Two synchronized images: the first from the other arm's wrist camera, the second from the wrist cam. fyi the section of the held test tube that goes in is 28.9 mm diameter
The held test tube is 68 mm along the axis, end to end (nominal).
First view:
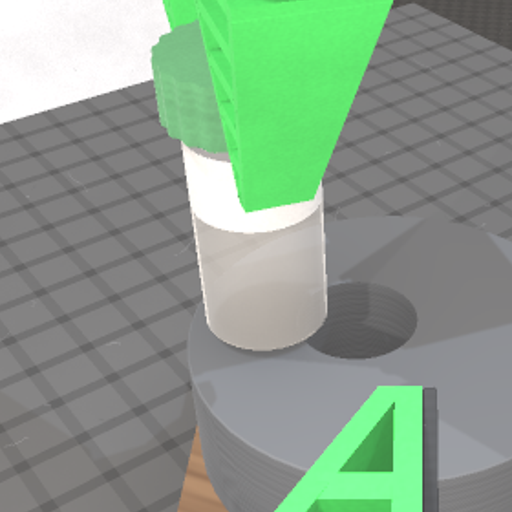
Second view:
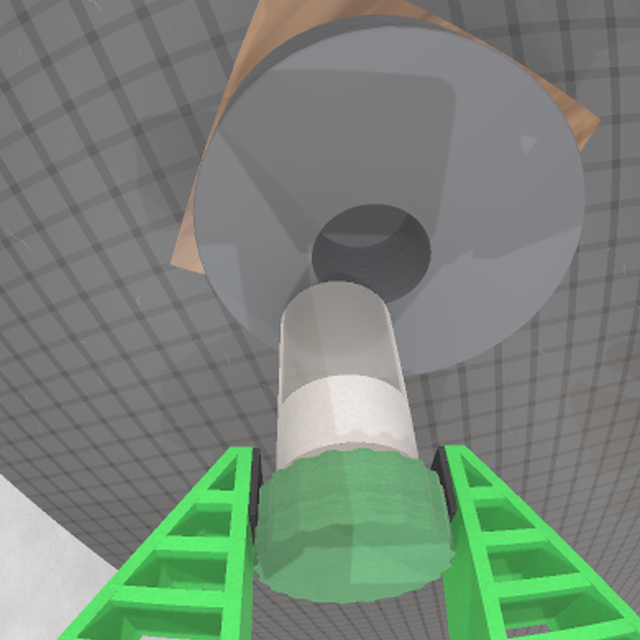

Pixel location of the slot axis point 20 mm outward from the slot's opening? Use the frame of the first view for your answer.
[355, 251]

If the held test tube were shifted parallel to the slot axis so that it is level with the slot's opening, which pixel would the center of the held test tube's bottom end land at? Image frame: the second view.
[335, 321]

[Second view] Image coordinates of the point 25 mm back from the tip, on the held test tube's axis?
[341, 393]

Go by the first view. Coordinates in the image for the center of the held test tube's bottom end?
[267, 313]

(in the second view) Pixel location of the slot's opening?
[372, 257]

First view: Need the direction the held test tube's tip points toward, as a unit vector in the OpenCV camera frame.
[-0.02, 0.79, 0.61]

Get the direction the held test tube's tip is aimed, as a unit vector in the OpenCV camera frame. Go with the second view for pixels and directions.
[0.00, -0.73, 0.69]

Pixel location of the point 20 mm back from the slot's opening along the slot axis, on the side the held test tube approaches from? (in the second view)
[383, 306]

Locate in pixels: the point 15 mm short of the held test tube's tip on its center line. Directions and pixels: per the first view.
[262, 263]

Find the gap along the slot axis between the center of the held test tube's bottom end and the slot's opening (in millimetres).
1.2 mm

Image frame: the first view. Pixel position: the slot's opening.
[357, 318]

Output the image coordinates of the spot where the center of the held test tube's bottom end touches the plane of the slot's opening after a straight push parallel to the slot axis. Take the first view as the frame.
[267, 317]

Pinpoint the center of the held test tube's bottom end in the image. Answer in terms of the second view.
[335, 324]

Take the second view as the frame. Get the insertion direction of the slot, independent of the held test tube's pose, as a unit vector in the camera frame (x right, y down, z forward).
[0.00, -0.73, 0.69]

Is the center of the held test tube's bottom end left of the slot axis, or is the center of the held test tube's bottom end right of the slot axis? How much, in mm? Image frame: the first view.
left, 21.4 mm

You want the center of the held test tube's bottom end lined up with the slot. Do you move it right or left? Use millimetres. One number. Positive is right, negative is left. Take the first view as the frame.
21.4
